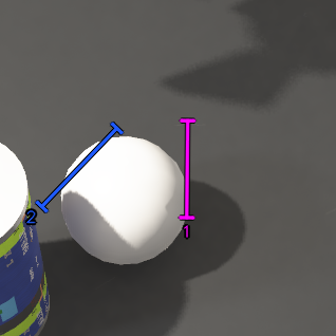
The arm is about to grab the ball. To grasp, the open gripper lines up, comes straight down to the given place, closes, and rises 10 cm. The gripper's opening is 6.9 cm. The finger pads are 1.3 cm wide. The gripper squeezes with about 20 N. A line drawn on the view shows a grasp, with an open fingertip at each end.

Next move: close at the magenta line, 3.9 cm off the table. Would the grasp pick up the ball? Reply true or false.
false
